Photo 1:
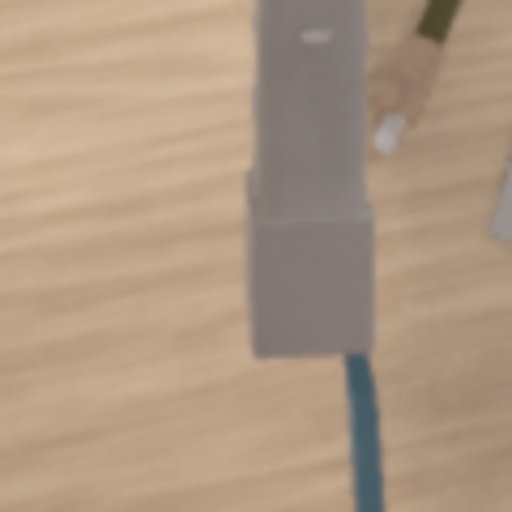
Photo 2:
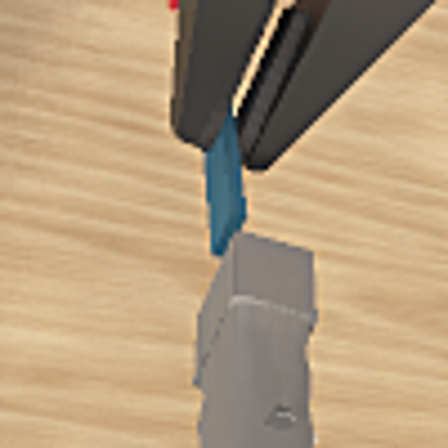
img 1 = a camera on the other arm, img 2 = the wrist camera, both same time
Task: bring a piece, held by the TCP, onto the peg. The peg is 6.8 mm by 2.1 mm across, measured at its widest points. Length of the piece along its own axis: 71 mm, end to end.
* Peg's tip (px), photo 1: [360, 372]
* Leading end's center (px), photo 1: [305, 318]
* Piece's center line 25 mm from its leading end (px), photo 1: [308, 20]
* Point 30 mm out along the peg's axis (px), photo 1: [336, 12]
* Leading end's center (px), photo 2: [254, 283]
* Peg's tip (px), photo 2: [229, 236]
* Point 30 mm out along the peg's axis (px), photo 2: [252, 442]
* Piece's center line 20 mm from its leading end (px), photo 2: [254, 425]
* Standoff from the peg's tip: 4 mm
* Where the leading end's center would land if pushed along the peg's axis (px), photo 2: [252, 263]
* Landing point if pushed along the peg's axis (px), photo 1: [308, 359]

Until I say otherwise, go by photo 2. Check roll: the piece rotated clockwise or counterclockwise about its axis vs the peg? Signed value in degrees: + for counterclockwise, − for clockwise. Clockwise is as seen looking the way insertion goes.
2

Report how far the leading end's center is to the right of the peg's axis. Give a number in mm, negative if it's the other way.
2

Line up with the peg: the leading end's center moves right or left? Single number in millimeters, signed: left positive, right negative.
2

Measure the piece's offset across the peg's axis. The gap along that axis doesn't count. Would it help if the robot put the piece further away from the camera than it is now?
No

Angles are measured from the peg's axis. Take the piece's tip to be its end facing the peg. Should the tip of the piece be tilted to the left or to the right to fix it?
The tip should be tilted to the left.

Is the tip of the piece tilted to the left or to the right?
The tip is tilted to the right.

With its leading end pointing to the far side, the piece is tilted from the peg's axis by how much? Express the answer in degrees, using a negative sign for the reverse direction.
-2

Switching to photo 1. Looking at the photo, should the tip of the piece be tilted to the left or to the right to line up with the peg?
To the right.

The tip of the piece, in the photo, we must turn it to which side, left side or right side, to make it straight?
right
